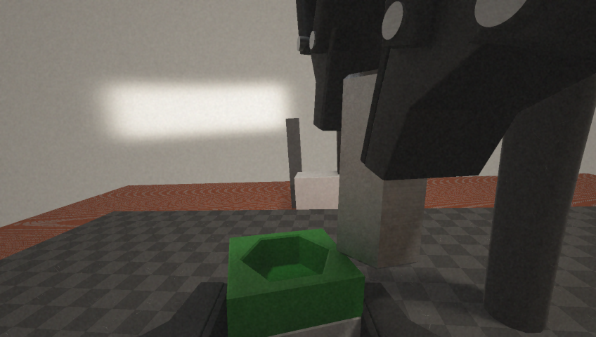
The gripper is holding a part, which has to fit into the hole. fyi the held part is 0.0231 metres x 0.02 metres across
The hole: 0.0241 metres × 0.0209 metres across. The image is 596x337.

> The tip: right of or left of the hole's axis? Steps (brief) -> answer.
Tip at [374, 248], hole at [287, 253]
Gap along the axis ≈ 0.5 mm
Pushed straight in, it lands at [374, 250]
Its miss has a component of 86.5 px right
Scale that way ≈ 3.69 px/mm
Offset = 86.5 / 3.69 = 23.4 mm
Answer: Right
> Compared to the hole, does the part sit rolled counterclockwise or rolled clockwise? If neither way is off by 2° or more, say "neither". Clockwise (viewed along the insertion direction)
neither
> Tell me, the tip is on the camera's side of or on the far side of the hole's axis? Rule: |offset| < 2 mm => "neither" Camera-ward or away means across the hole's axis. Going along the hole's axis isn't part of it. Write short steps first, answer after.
Tip at [374, 248], hole at [287, 253]
Gap along the axis ≈ 0.5 mm
Pushed straight in, it lands at [374, 250]
Its miss has a component of 10.3 px away from the camera
Scale that way ≈ 1.84 px/mm
Offset = 10.3 / 1.84 = 5.6 mm
Answer: Far side
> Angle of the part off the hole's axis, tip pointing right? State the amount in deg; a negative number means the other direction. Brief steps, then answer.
Tip at [374, 248]
10 mm back along its center line: [376, 214]
If it were straight, that would be at [376, 214]
The difference has a component of 0.0 px left
At about 3.82 px/mm, that's 0.0 / 3.82 = 0.0 mm
Its tail end leans asin(0.0 / 10) = 0° that way
Answer: 0
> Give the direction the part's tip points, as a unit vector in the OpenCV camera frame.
[-0.01, 0.99, 0.16]
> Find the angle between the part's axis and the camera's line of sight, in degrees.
63°
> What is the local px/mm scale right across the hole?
3.6
